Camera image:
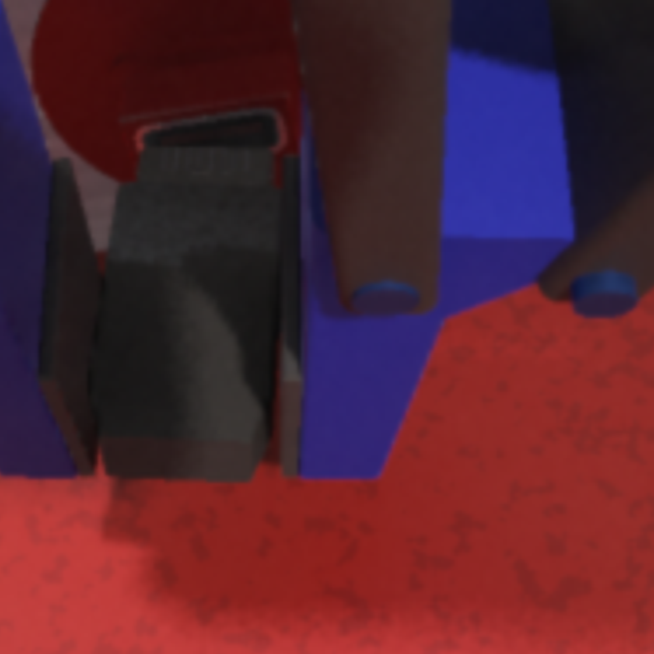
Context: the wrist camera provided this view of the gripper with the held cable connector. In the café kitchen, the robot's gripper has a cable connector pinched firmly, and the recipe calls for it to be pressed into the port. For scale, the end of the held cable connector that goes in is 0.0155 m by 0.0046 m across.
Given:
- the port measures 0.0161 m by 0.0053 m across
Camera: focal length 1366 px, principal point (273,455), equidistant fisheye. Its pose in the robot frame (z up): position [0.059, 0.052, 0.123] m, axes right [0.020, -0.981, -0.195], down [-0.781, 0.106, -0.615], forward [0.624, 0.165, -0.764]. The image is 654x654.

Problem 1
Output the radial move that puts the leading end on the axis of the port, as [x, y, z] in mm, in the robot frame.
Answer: [0.0, 0.0, -0.2]
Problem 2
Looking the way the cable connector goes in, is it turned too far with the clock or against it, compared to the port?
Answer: With it
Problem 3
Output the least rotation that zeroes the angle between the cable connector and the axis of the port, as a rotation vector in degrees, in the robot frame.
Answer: [0, 6, 3]
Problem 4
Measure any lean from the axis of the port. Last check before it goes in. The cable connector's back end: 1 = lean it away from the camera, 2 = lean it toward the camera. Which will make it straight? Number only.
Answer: 2
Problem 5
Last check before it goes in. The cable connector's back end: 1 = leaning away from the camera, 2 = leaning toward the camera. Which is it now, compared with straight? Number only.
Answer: 1
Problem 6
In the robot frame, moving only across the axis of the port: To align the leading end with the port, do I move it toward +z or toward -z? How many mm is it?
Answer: 0.2 mm -z
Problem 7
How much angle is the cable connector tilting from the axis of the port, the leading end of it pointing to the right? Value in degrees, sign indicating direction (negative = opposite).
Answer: 1
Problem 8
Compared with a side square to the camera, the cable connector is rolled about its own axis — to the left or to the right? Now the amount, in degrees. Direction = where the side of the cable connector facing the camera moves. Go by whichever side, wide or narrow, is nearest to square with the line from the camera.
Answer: 7° left
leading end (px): (208,159)
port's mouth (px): (210,138)
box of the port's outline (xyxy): [138, 110, 282, 165]
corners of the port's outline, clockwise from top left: (138,131), (273,110), (282,145), (150,165)
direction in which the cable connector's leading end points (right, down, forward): [0.05, -0.85, 0.53]
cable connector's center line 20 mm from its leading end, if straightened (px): (197,279)
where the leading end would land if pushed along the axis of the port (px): (210,136)
